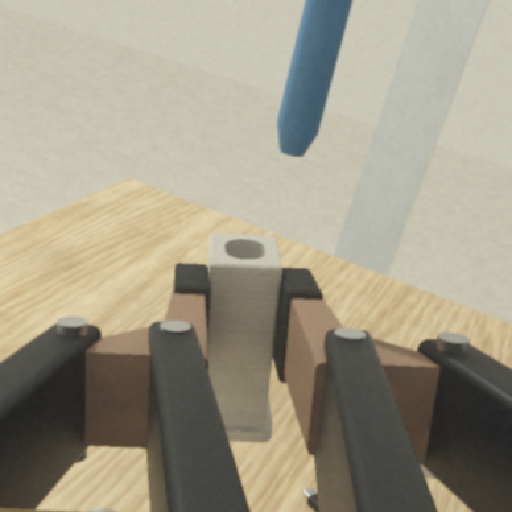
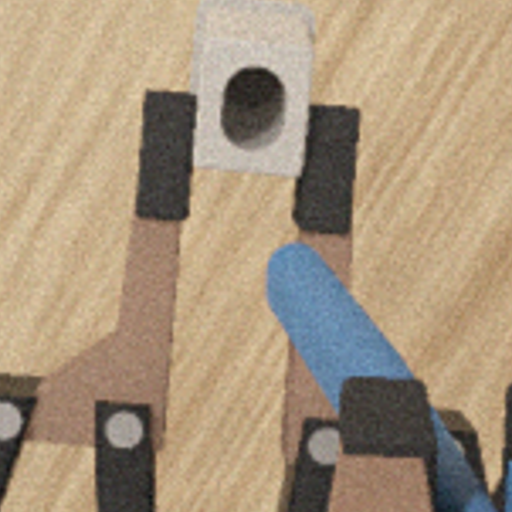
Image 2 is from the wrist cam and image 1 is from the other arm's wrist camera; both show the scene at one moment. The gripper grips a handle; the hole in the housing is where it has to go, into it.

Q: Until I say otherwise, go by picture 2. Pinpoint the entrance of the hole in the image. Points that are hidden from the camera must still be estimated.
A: (253, 108)
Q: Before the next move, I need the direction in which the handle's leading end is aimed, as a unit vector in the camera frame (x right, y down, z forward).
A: [-0.16, -0.32, 0.93]
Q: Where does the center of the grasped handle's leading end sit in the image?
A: (288, 273)
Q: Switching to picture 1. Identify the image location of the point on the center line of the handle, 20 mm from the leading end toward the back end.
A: (322, 23)
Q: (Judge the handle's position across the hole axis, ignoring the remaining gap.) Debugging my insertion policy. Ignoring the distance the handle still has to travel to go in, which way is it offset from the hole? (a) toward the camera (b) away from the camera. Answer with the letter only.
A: a
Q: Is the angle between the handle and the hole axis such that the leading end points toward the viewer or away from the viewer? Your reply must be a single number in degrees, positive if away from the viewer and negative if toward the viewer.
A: -1
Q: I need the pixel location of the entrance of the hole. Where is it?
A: (244, 249)
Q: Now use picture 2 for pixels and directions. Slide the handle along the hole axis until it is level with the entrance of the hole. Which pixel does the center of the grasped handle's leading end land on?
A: (283, 230)
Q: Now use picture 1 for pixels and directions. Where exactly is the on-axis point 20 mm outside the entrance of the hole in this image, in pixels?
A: (253, 146)
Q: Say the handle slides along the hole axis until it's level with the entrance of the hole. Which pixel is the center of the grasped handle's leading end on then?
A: (277, 281)
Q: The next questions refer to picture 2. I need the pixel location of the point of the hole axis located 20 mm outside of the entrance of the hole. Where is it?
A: (255, 135)
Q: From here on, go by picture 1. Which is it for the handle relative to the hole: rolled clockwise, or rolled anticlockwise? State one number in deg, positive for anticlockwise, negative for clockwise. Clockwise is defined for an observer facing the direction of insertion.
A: 5
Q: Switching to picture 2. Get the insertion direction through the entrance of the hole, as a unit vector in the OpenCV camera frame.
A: [-0.02, -0.32, 0.95]
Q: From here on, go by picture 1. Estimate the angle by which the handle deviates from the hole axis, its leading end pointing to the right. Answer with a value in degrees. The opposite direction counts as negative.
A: -8
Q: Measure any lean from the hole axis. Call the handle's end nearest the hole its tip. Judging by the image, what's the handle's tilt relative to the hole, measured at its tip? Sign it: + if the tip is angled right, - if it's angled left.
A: -8°
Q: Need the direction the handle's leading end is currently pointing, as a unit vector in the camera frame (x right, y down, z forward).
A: [-0.17, 0.87, 0.46]
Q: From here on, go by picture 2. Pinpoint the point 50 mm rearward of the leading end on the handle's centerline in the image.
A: (381, 402)
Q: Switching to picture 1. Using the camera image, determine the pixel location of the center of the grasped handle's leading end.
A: (291, 152)
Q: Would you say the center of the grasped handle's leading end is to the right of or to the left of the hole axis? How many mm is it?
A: Right, 6.5 mm
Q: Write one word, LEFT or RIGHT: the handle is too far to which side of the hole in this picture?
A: RIGHT
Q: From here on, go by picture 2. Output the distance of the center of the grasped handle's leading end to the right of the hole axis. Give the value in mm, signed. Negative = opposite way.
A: 3.7
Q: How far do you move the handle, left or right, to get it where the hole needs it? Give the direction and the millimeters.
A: 3.7 mm left
